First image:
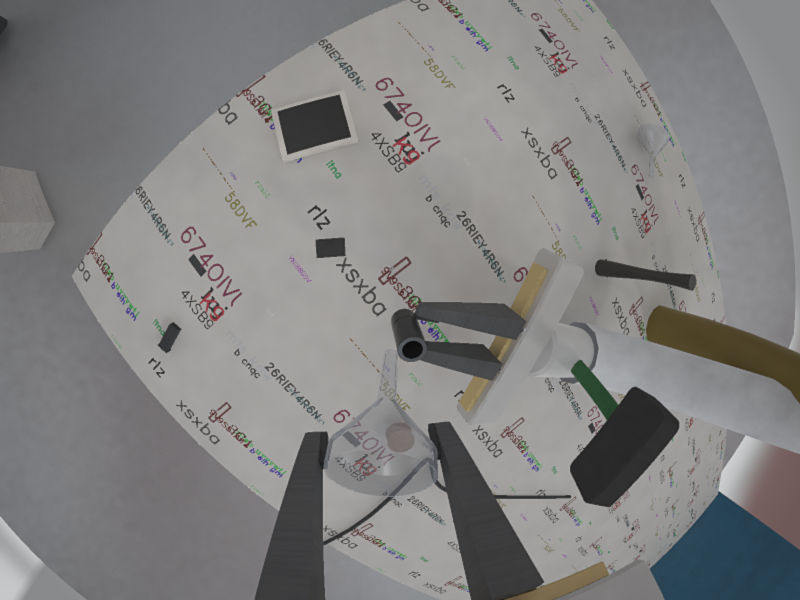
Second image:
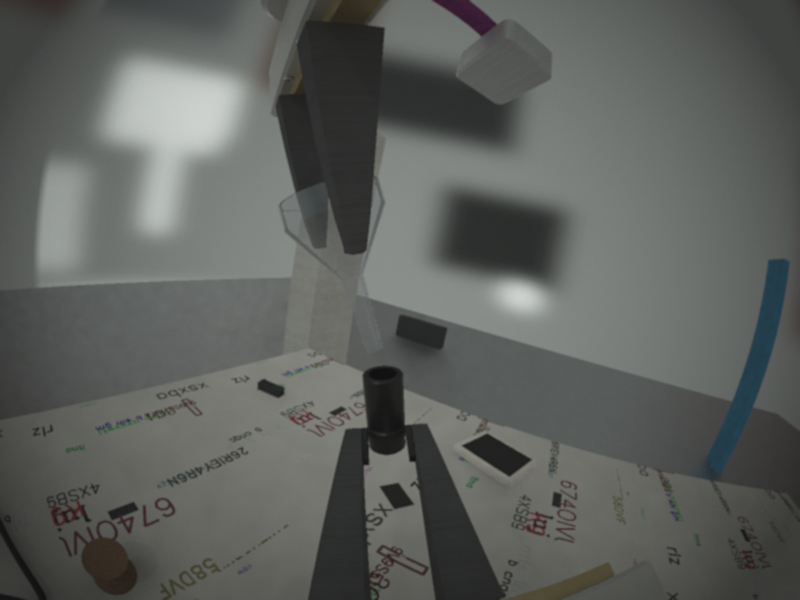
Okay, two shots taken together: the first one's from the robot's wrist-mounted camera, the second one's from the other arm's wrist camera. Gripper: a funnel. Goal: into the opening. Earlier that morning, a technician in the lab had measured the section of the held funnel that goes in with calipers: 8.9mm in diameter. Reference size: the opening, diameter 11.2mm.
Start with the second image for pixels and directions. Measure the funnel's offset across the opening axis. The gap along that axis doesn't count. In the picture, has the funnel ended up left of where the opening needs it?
Yes

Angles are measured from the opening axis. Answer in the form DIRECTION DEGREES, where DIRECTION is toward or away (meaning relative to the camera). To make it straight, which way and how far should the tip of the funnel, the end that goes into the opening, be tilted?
away 5

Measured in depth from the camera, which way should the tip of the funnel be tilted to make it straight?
Away from the camera

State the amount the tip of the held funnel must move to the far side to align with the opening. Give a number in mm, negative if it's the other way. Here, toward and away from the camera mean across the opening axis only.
-11.8
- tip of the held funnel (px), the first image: [390, 354]
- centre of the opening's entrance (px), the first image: [412, 349]
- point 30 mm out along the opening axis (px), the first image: [422, 384]
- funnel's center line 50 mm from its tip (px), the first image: [383, 440]
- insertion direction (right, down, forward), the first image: [-0.12, -0.39, 0.91]
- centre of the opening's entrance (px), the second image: [382, 373]
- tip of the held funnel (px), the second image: [374, 349]
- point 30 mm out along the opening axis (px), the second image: [378, 298]
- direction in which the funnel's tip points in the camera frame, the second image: [0.27, 0.95, 0.16]
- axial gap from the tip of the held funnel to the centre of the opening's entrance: 5.8 mm
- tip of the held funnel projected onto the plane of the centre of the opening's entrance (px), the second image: [375, 362]
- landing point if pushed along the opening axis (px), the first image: [389, 348]

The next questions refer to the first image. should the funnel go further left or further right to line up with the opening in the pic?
further right

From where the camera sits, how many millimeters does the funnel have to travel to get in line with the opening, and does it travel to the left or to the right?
11.3 mm, to the right
